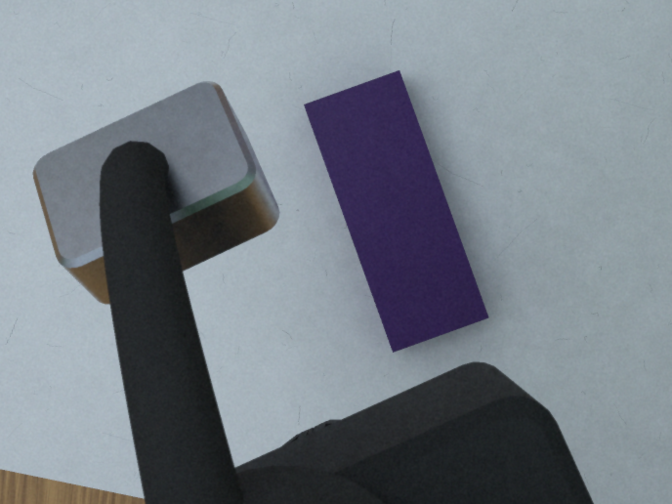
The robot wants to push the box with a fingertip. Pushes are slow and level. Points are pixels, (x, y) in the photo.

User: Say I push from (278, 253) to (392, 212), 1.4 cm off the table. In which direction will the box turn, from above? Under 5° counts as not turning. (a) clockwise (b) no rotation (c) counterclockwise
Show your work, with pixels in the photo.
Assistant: In the photo, it goes mostly right.
The center of mass is at (395, 211).
The push's line passes through the center of mass.
Pushing right, through the center of mass, slides it with almost no turn.
Answer: b
